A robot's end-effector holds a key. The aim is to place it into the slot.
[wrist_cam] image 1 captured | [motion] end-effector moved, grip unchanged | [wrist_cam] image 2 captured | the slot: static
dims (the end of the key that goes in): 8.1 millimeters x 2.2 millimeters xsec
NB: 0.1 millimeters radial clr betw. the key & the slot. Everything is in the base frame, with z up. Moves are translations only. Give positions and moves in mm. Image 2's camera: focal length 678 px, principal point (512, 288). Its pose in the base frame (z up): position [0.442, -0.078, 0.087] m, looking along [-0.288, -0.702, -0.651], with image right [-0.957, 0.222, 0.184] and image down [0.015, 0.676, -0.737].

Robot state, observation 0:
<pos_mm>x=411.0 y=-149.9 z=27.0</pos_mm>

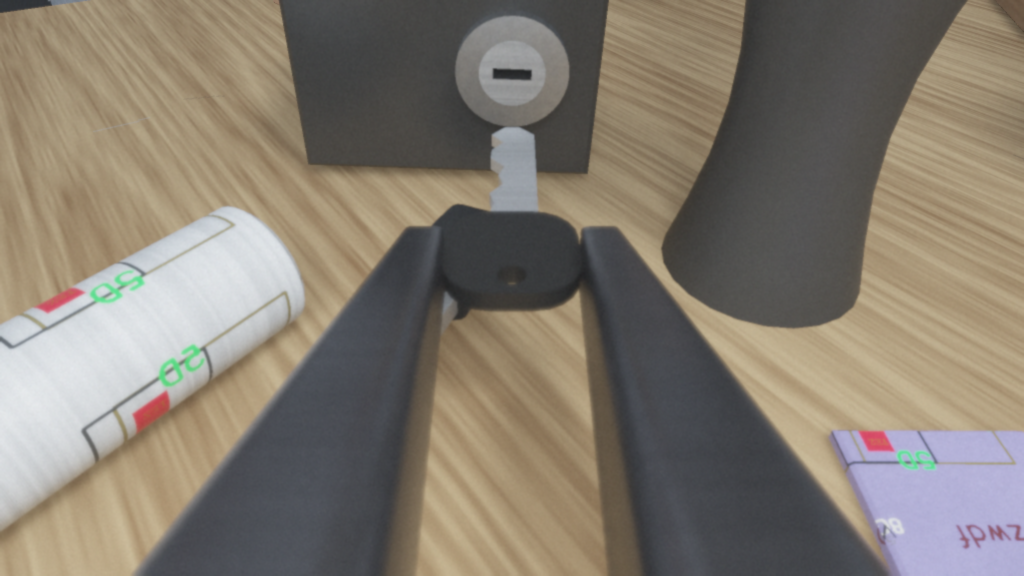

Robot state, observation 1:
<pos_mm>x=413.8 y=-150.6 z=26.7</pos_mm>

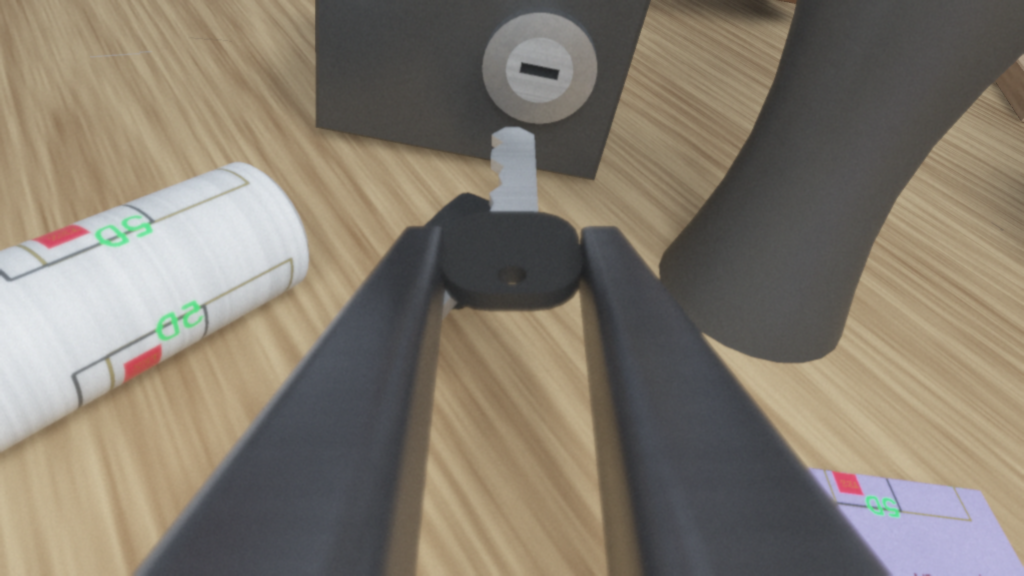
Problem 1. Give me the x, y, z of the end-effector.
x=413.8 y=-150.6 z=26.7

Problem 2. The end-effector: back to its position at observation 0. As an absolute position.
x=411.0 y=-149.9 z=27.0

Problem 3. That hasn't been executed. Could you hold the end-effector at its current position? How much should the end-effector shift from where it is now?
x=0.0 y=0.0 z=0.0
